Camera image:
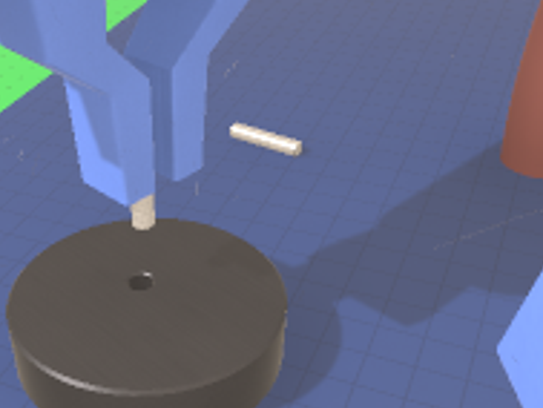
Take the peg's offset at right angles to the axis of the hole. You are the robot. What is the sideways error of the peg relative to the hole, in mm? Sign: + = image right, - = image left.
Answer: +1.6 mm
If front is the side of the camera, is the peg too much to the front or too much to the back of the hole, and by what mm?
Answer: Too much to the front, 2.1 mm.
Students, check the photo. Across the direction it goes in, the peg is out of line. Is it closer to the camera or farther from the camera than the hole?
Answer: Closer
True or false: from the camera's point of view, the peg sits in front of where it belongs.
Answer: True
